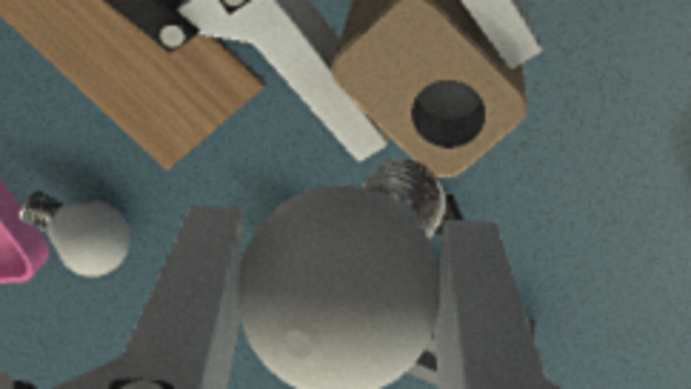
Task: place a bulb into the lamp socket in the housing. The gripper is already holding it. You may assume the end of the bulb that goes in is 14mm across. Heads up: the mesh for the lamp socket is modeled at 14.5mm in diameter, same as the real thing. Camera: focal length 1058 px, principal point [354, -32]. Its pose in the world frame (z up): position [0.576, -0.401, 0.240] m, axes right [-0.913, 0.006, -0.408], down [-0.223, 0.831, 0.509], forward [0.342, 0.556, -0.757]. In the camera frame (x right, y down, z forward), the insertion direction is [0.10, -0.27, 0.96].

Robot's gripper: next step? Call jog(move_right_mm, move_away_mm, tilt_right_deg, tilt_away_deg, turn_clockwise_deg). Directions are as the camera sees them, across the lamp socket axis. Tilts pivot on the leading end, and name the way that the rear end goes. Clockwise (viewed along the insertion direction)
jog(6.3, -2.4, 16, 1, 0)
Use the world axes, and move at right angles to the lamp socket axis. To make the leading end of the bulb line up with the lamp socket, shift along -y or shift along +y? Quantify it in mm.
2.2 mm -y
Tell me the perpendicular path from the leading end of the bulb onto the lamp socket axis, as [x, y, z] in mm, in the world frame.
[-5.8, -2.2, -2.7]
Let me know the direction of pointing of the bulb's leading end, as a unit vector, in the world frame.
[0.03, 0.31, -0.95]
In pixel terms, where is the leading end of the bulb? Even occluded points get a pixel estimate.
[408, 195]
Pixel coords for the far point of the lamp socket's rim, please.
[446, 148]
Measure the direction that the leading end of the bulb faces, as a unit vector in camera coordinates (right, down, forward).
[0.36, -0.23, 0.90]
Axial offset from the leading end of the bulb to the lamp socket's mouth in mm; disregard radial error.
29.6 mm
